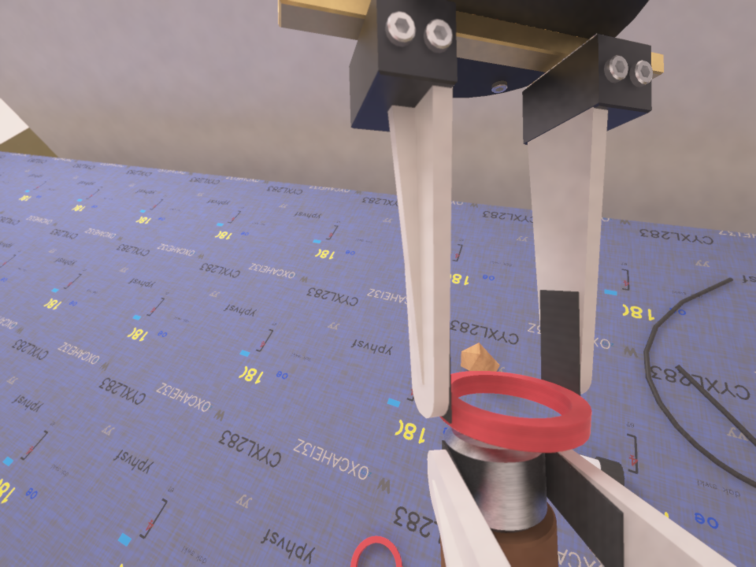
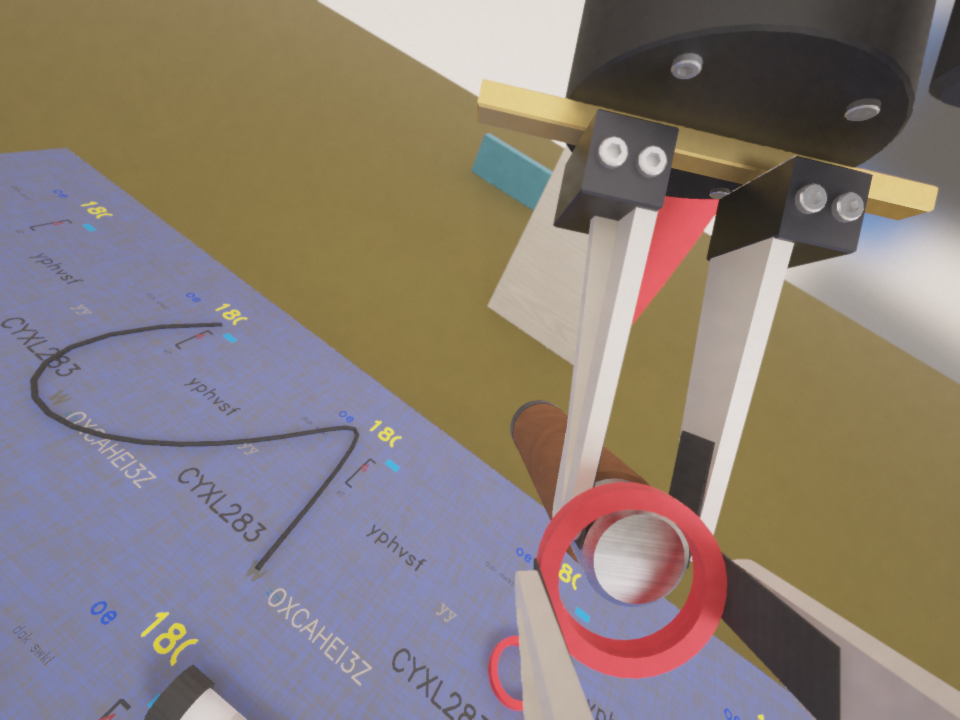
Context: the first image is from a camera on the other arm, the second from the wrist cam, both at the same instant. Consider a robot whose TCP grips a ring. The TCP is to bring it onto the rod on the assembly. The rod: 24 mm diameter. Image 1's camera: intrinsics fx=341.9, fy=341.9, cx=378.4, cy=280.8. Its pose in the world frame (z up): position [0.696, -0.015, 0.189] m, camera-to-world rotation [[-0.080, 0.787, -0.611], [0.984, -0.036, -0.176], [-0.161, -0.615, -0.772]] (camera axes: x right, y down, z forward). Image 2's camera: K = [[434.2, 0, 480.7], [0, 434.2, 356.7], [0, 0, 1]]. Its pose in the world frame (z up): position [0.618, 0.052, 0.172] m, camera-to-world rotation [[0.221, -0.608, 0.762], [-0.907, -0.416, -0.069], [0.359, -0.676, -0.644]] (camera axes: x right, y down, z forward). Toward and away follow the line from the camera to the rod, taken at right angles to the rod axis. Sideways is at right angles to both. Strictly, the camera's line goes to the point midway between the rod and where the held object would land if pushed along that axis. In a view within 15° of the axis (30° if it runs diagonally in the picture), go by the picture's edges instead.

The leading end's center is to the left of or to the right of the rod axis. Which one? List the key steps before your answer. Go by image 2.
Leading end at (623, 570), rod at (639, 559)
Gap along the axis ≈ 3.3 mm
Pushed straight on, it lands at (617, 561)
Its miss has a component of 18.7 px to the left
Scale that way ≈ 4.65 px/mm
Offset = 18.7 / 4.65 = 4.0 mm
=> Left

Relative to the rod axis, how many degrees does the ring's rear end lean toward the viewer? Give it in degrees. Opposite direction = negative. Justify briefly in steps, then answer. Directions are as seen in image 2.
If it were straight, the ring would be seen about 35° from end-on
It's seen about 30° from end-on
Its rear end leans 35 - 30 = 5° toward the viewer, so its leading end points away from the viewer
=> +5
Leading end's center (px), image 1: (506, 414)
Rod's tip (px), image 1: (491, 430)
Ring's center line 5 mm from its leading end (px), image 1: (507, 395)
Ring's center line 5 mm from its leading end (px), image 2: (631, 582)
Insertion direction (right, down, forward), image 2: [-0.04, -0.07, 1.00]
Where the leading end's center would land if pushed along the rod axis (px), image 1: (507, 427)
